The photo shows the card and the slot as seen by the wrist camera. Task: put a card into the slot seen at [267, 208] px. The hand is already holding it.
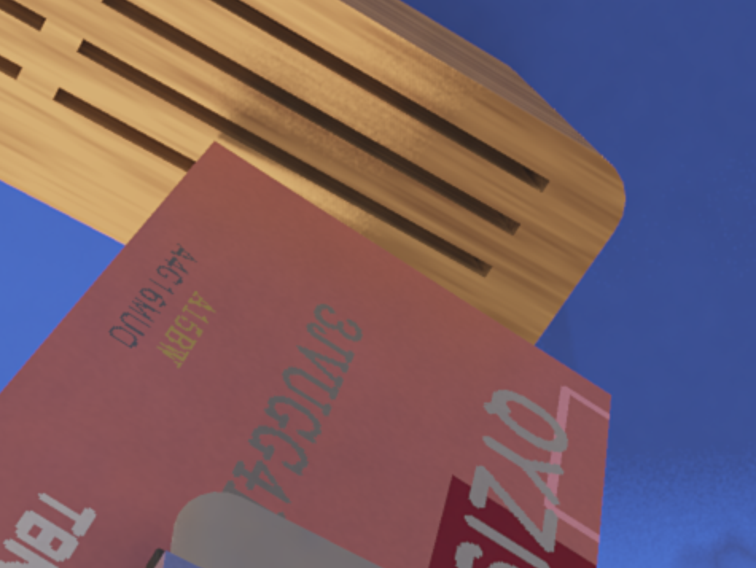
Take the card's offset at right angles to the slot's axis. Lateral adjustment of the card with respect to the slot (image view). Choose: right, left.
Left
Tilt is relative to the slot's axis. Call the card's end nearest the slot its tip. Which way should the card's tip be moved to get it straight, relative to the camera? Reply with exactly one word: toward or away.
away
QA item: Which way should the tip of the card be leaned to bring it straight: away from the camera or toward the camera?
The tip should be leaned 2° away from the camera.
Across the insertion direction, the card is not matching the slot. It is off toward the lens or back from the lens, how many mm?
Back from the lens, 10 mm.
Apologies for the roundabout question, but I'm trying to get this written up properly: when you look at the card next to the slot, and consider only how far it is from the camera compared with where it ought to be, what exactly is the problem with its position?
It's too far from the camera
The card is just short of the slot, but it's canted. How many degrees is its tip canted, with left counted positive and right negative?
-18°
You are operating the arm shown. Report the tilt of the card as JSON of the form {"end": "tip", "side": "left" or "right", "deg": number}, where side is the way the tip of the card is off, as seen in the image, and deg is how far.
{"end": "tip", "side": "right", "deg": 18}
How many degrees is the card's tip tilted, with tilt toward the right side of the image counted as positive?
18°
